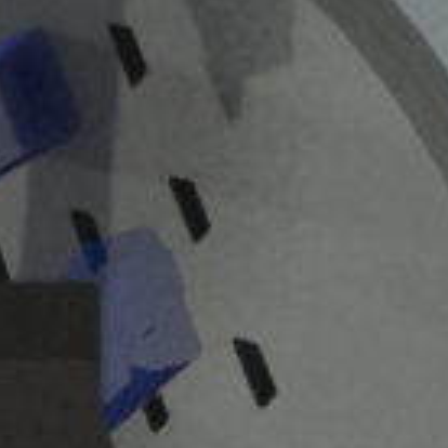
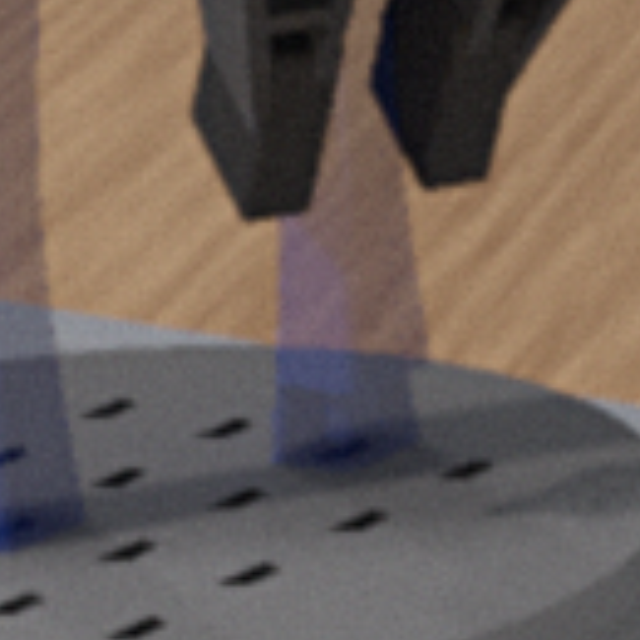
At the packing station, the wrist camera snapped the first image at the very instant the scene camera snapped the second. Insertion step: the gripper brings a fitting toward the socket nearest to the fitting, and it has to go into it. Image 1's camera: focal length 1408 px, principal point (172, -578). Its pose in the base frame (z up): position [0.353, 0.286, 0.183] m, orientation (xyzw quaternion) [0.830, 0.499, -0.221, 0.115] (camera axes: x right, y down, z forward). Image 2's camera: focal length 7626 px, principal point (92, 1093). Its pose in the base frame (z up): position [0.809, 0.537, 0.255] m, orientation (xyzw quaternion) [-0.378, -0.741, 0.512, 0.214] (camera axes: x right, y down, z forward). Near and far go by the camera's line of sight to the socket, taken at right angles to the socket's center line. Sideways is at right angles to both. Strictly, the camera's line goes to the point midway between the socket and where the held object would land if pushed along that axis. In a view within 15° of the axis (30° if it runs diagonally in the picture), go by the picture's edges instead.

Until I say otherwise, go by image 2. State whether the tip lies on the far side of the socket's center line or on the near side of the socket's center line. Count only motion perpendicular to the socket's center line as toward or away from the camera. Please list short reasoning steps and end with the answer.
Image 2: tip at (357, 432), socket at (362, 522)
Image 1: tip at (169, 269), socket at (191, 207)
Let g be the gap along the axis, d the offset away from image 2's camera, and s the offset to the right in image 2
s ≈ 0.1 mm
In image 2 it looks 6.6 mm out along the axis: 0.95 g + 0.32 d = 6.6
In image 1 it looks 2.2 mm across the axis (down is positive): -0.95 d - 0.3 s = 2.2
Solving: g = 7.7 mm, d = -2.3 mm
=> Near side

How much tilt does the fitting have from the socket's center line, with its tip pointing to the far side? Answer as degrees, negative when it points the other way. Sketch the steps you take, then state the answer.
Tip at (357, 432)
20 mm back along its center line: (343, 170)
If it were straight, that would be at (341, 170)
The difference has a component of 0.3 px to the near side
At about 3.78 px/mm, that's 0.3 / 3.78 = 0.1 mm
Its tail end leans asin(0.1 / 20) = 0° that way
=> 0

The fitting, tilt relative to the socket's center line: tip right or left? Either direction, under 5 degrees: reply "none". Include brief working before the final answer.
Tip at (357, 432)
20 mm back along its center line: (343, 170)
If it were straight, that would be at (341, 170)
The difference has a component of 1.5 px right
At about 13.75 px/mm, that's 1.5 / 13.75 = 0.1 mm
Its tail end leans asin(0.1 / 20) = 0° that way
=> none
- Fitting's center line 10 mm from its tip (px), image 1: (104, 336)
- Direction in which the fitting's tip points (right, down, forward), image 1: [0.48, 0.03, 0.88]
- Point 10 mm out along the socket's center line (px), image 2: (354, 394)
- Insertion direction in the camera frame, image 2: [0.07, 0.92, 0.38]
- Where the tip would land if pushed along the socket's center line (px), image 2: (363, 532)
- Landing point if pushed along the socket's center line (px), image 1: (213, 224)

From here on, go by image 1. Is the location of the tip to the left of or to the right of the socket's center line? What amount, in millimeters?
Right, 2.2 mm

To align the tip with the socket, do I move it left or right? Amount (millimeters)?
Left, 2.2 mm
